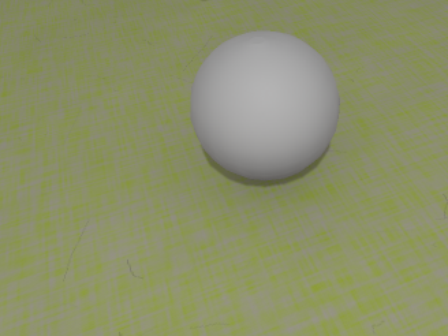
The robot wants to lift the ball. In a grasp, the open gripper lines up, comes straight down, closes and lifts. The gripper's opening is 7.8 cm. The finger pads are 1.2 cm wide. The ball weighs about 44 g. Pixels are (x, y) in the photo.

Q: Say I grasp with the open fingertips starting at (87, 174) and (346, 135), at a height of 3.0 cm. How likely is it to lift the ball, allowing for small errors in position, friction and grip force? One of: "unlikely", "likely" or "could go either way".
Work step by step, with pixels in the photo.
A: Way in: clear.
The fingers overlap it by 0.9 cm from their tips.
They only catch its edge, so the first finger pushes it aside.
Answer: unlikely
